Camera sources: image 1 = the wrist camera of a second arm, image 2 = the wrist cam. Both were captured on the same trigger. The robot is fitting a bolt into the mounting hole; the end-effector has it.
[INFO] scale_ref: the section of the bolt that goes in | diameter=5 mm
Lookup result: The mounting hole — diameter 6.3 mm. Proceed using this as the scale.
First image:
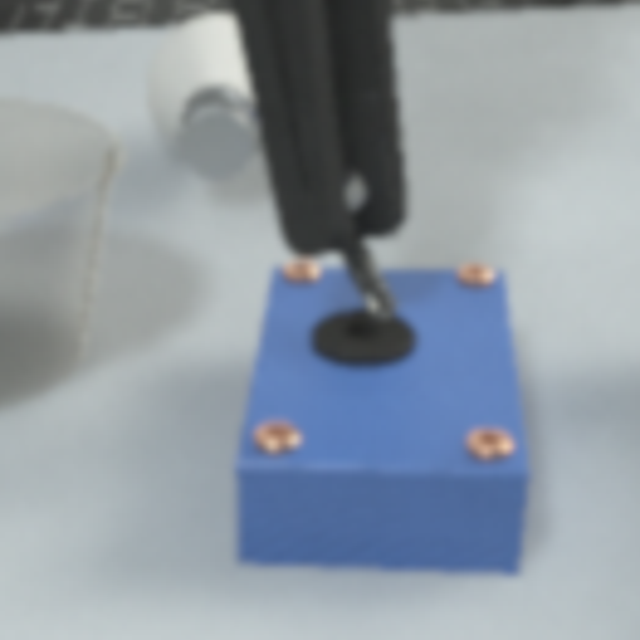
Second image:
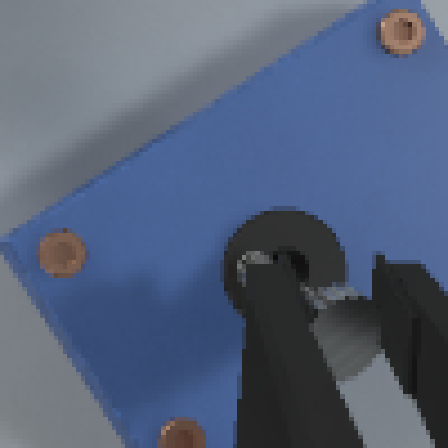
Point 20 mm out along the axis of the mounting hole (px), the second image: (332, 273)
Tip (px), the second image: (251, 267)
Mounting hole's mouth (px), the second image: (287, 270)
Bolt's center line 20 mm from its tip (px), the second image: (331, 329)
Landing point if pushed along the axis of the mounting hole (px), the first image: (384, 319)
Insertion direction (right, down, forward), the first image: [0.03, 0.84, 0.55]
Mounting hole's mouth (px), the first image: (363, 330)
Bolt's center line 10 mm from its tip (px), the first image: (358, 260)
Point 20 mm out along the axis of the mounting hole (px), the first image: (366, 213)
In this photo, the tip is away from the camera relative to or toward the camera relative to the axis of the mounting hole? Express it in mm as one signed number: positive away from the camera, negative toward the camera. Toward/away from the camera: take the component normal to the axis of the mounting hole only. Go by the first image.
4.2
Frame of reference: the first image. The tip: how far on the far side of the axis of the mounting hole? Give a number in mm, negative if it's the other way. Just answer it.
4.2
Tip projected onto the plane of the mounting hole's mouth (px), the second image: (249, 267)
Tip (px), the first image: (385, 311)
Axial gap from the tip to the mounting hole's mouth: 1.5 mm
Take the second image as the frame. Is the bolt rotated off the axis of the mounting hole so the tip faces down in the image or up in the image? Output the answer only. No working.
Up
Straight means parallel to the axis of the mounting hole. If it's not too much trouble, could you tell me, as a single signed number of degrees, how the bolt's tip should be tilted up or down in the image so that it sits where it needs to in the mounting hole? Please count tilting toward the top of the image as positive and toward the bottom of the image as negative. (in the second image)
-21°
